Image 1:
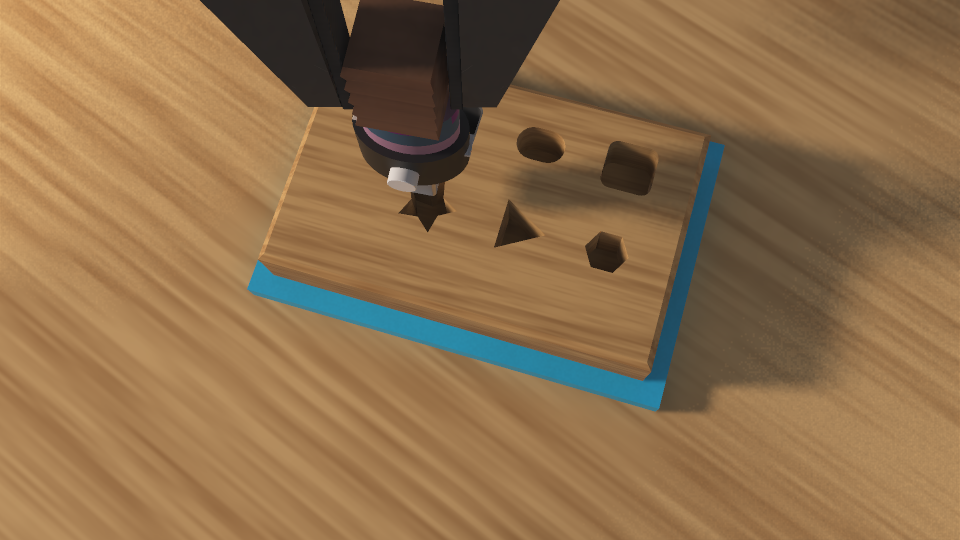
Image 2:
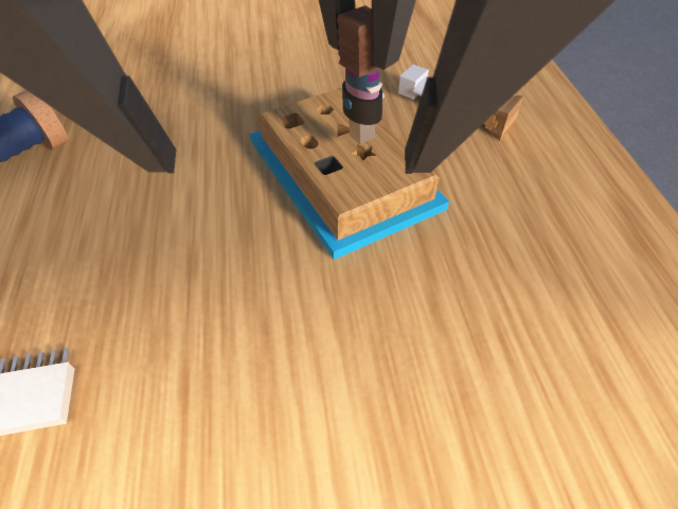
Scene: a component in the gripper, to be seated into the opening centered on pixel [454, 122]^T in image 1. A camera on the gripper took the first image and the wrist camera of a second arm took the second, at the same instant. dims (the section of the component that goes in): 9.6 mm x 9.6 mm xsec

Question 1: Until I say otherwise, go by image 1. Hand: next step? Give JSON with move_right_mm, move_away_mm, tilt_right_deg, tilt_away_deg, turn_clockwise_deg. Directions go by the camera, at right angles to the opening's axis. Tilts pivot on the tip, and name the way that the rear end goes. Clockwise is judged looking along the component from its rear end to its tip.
{"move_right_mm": 10.4, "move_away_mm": 15.5, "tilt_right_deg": -3, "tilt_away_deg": 0, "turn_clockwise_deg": 6}

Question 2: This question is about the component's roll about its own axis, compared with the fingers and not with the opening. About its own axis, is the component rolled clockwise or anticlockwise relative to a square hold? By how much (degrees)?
clockwise, 11.0 deg

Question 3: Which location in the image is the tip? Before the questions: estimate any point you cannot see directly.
(419, 173)

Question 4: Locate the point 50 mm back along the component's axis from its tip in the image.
(400, 64)

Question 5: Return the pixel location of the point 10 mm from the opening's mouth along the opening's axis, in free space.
(451, 104)

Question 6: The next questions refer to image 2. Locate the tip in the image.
(362, 136)

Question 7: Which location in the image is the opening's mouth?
(328, 165)

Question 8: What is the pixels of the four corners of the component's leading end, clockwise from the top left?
(349, 135), (364, 129), (374, 137), (360, 144)

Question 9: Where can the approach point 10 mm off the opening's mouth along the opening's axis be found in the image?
(328, 149)

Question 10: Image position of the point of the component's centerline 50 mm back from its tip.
(362, 38)

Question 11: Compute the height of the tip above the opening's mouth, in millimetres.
11.8 mm

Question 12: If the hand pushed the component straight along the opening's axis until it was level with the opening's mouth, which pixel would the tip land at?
(361, 155)

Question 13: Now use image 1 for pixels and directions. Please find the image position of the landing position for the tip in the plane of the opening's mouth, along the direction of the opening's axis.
(424, 191)

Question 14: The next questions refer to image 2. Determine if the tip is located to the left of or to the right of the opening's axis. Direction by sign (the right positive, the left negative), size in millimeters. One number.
16.8
